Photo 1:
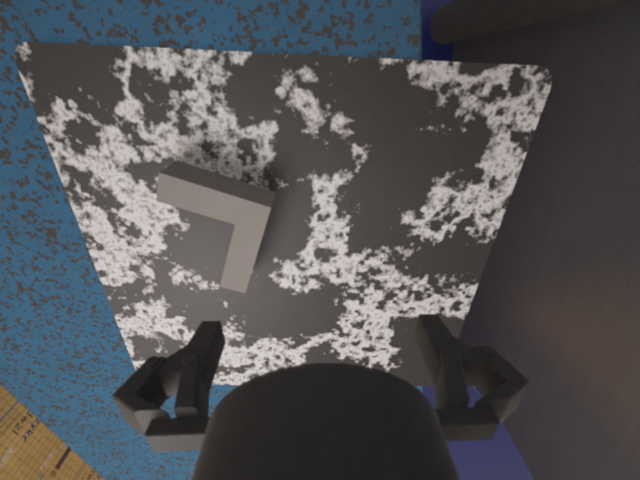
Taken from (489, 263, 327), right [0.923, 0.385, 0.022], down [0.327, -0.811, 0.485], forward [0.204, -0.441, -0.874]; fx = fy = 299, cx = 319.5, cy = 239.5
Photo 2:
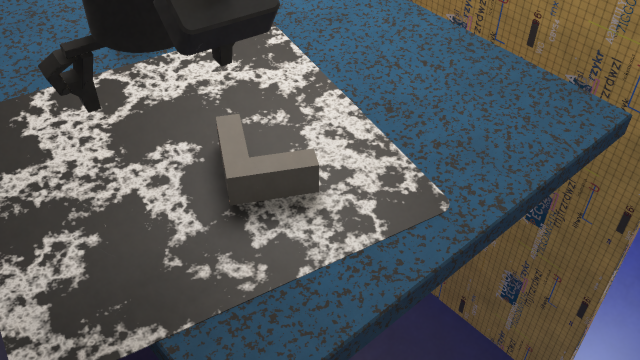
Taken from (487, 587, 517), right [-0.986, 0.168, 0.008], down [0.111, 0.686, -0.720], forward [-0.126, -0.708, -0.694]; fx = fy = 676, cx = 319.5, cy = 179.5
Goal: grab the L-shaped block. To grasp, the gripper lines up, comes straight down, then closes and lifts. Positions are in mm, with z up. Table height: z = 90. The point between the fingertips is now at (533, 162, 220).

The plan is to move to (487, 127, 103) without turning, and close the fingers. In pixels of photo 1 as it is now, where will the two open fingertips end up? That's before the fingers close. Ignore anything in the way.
(196, 242) and (307, 239)

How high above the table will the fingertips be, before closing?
13 mm

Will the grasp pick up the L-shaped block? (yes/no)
yes

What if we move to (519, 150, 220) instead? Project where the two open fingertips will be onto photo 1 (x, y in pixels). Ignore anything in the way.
(189, 342) and (378, 335)

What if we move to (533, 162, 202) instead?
(232, 307) and (406, 301)

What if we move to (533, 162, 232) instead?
(216, 351) and (423, 344)

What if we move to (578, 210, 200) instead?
(343, 262) and (528, 256)
